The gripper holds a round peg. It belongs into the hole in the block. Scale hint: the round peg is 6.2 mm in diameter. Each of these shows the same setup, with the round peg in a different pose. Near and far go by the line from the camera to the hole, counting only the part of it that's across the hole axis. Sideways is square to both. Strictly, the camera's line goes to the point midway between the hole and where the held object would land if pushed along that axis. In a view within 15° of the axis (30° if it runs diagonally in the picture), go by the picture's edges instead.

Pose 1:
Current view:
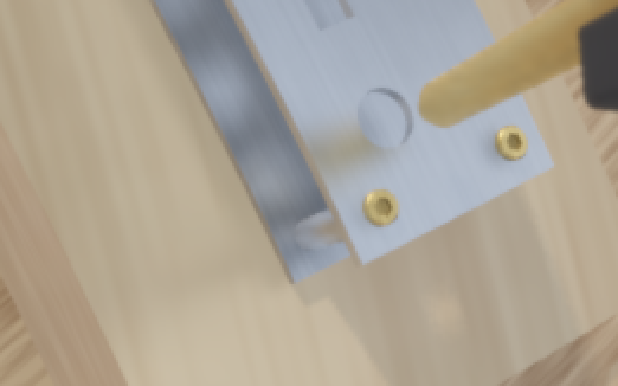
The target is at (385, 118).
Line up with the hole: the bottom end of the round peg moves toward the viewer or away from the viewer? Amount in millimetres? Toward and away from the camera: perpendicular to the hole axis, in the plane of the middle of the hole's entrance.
Toward, 3.4 mm
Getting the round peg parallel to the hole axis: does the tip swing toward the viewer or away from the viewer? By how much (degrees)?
Toward, 3 deg
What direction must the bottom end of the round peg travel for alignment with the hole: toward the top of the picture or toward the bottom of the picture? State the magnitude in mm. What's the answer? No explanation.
Up, 1.8 mm
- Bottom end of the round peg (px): (430, 109)

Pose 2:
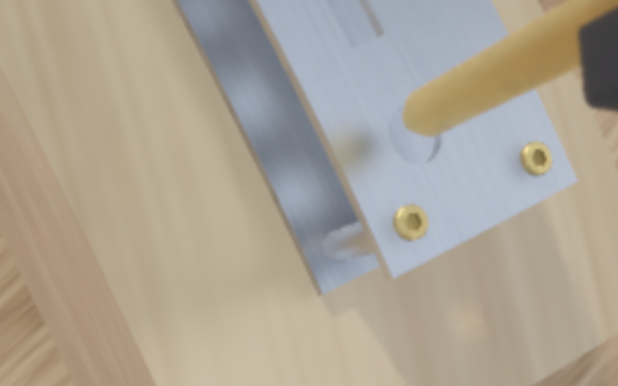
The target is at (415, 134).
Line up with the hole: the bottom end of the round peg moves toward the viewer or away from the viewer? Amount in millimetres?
Away, 3.4 mm
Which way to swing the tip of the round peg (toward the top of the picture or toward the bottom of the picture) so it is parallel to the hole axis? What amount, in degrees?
0 deg
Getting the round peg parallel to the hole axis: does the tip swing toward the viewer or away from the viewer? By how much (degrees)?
0 deg
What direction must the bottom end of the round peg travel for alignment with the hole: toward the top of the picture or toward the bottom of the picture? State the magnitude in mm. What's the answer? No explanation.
Down, 1.8 mm
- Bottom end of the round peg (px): (414, 119)

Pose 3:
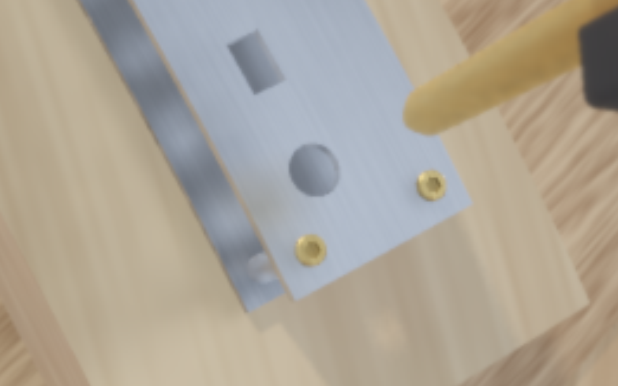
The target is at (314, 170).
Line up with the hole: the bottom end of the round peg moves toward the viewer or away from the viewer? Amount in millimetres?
Toward, 4.6 mm
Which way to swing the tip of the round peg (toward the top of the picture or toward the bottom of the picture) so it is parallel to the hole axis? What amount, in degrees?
Down, 1 deg
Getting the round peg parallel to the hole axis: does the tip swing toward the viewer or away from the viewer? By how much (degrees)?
Away, 2 deg
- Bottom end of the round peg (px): (414, 118)

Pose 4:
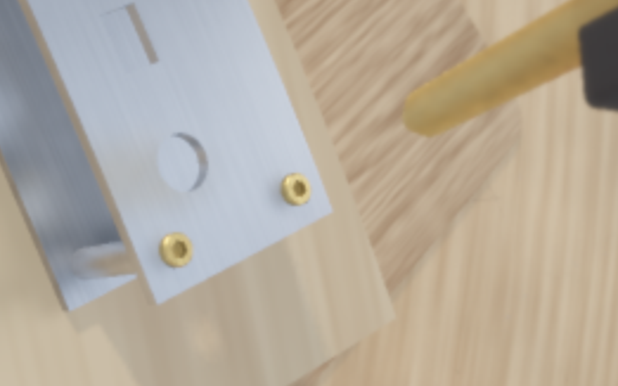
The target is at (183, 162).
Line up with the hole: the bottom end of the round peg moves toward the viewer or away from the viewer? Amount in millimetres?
Toward, 19.4 mm
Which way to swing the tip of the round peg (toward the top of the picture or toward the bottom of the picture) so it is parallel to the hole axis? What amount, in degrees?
Up, 7 deg
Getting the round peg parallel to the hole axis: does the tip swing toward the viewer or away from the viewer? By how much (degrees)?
Toward, 17 deg
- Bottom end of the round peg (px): (414, 119)

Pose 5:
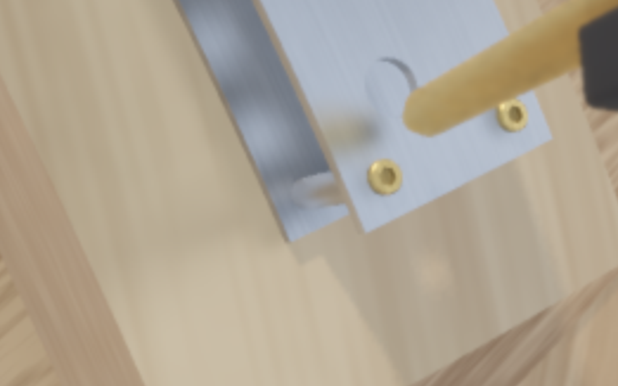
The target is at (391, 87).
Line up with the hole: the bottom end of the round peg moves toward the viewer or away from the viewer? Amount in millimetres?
Away, 1.8 mm
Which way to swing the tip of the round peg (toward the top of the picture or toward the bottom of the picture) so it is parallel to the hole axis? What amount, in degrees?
Up, 5 deg
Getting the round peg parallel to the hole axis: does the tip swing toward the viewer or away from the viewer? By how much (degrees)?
Toward, 1 deg
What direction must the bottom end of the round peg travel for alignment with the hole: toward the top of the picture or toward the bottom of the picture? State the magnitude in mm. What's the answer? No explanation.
Up, 4.8 mm
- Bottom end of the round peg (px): (414, 119)

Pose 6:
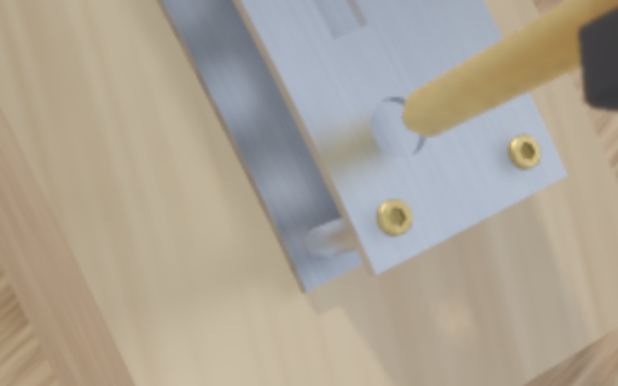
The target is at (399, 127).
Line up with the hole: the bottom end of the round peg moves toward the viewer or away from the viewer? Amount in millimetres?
0.0 mm
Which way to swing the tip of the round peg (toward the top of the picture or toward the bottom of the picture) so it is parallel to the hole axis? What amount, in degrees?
0 deg
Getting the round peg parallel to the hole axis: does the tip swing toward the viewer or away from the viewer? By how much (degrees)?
0 deg
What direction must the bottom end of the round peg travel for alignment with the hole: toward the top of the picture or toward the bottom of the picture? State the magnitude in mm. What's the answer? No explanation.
0.0 mm
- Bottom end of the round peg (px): (414, 119)

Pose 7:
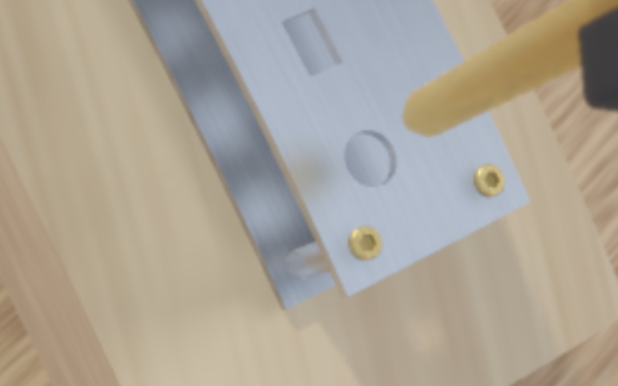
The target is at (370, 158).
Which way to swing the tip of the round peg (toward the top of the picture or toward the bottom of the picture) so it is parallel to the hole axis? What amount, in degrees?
0 deg
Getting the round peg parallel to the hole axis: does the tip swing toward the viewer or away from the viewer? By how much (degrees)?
0 deg
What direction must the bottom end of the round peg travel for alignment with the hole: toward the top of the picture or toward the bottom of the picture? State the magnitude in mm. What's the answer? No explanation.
Down, 2.0 mm
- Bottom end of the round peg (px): (414, 119)

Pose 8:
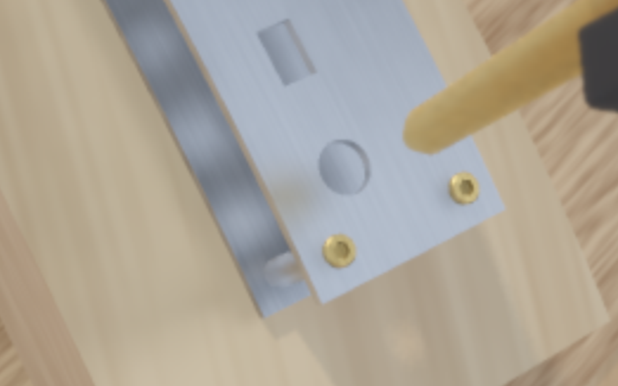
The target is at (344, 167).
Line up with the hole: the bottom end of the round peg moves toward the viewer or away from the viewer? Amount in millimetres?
Toward, 1.7 mm
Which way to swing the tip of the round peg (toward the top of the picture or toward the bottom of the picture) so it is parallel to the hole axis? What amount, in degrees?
Up, 2 deg
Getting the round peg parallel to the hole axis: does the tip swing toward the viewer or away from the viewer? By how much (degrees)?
Away, 1 deg
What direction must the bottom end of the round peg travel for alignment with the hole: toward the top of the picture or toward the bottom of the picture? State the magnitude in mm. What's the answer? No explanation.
Up, 0.9 mm
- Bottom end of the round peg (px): (414, 137)
